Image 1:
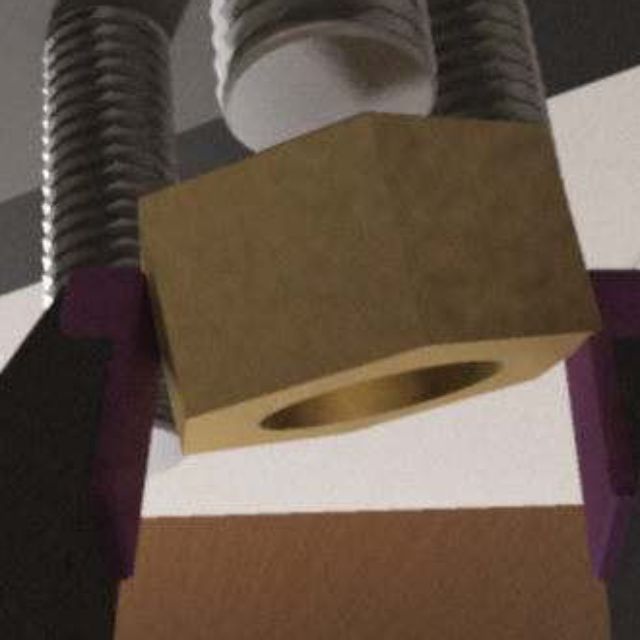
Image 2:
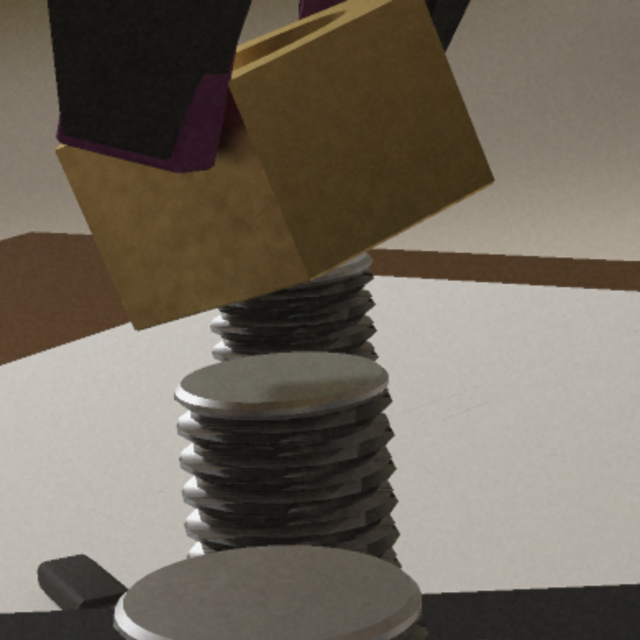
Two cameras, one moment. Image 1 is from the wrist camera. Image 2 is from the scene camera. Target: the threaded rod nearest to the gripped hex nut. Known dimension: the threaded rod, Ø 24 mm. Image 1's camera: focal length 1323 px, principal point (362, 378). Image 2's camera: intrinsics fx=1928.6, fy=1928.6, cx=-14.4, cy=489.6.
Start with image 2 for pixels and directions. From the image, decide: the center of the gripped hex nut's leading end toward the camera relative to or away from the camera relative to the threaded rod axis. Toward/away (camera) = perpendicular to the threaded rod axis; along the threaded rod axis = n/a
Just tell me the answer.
toward
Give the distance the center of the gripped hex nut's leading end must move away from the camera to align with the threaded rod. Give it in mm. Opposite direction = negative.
0.7
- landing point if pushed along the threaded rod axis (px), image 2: (319, 374)
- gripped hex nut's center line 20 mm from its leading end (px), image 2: (237, 64)
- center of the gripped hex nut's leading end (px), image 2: (311, 240)
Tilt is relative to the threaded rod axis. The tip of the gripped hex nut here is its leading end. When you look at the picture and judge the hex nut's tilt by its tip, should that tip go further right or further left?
The tip should go further left.
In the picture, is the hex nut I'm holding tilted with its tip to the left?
No
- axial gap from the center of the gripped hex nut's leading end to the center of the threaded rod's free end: 14.7 mm
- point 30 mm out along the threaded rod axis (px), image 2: (261, 96)
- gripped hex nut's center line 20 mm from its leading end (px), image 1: (380, 393)
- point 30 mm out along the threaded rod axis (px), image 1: (361, 353)
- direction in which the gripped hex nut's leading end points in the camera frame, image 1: [-0.23, -0.96, 0.16]
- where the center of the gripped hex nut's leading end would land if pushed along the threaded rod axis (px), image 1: (318, 81)
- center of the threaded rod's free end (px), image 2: (280, 376)
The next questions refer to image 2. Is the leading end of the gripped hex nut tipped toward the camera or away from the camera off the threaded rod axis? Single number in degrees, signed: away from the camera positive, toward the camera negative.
0
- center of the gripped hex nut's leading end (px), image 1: (332, 198)
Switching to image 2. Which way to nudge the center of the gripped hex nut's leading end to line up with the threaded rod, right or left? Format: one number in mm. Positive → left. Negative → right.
4.2
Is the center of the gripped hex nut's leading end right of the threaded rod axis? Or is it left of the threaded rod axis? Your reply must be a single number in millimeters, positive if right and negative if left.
4.2
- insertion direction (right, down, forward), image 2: [0.11, 0.95, 0.28]
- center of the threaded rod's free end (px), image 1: (330, 105)
